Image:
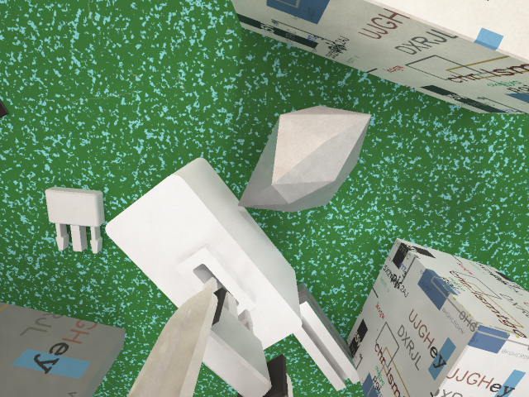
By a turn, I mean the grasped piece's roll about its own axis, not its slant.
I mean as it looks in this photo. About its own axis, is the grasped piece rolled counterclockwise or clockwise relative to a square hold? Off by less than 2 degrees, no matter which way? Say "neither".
Counterclockwise
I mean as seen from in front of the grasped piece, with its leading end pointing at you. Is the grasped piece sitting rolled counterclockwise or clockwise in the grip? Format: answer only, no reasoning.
Clockwise
